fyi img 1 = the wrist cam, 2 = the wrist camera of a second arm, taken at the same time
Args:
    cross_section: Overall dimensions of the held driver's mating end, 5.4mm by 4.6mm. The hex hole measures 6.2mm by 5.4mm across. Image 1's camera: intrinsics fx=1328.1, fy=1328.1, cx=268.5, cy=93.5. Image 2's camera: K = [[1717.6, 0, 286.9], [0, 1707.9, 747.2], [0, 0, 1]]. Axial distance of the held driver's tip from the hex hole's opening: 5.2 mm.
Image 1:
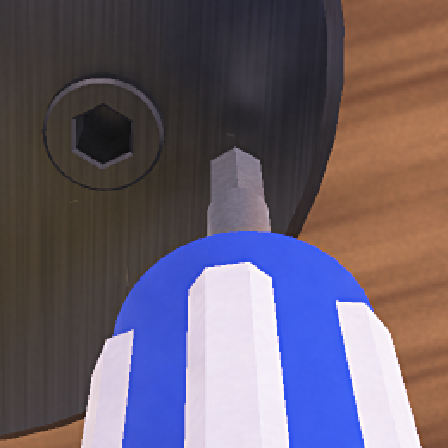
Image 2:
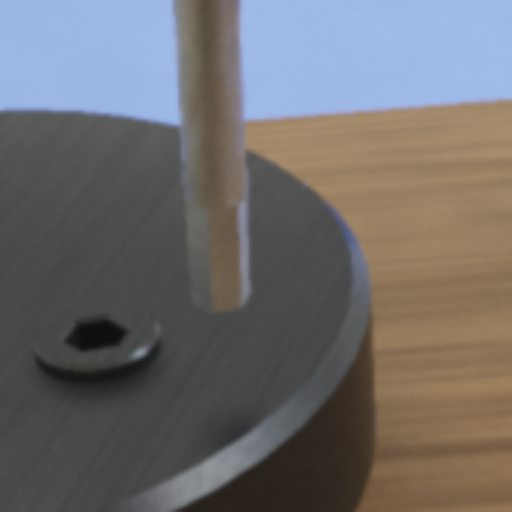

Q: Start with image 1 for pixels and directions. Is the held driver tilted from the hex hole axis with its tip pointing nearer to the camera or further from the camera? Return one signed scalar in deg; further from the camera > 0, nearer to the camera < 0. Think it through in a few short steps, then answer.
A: If it were straight, the held driver would be seen about 23° from end-on
It's seen about 22° from end-on
Its back end leans 23 - 22 = 1° nearer to the camera, so its tip points further from the camera
So: 1
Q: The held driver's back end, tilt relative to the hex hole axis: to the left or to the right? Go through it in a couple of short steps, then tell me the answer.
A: Tip at (235,172)
30 mm back along its center line: (244,326)
If it were straight, that would be at (225,332)
The difference has a component of 17.4 px to the right
At about 13.62 px/mm, that's 17.4 / 13.62 = 1.3 mm
Its back end leans asin(1.3 / 30) = 2° that way, so its tip points to the left
So: Right
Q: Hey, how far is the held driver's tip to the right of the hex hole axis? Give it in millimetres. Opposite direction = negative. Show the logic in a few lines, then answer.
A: Tip at (235,172), hex hole at (102,136)
Gap along the axis ≈ 5.2 mm
Pushed straight in, it lands at (236,151)
Its miss has a component of 134.5 px to the right
Scale that way ≈ 10.22 px/mm
Offset = 134.5 / 10.22 = 13.2 mm
So: 13.2
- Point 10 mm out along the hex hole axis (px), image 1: (89,177)
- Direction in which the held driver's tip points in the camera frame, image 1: [-0.05, -0.32, 0.95]
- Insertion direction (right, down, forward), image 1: [0.00, -0.34, 0.94]
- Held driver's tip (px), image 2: (220,300)
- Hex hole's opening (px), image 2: (95,332)
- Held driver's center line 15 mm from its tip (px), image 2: (213,138)
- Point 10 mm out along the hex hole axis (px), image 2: (79,234)
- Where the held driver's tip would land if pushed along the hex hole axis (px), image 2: (226,351)
